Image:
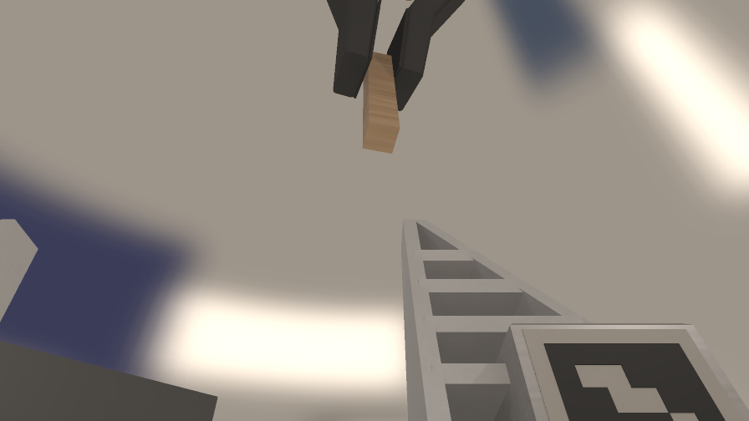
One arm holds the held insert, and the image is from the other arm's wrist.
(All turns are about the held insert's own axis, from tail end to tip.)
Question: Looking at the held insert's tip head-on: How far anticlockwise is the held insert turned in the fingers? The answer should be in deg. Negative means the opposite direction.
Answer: 4
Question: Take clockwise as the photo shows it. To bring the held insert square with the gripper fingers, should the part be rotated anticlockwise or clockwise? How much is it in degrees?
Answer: clockwise, 4 deg
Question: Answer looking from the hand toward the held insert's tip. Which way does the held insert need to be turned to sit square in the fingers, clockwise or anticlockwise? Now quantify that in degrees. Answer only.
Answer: anticlockwise, 4 deg
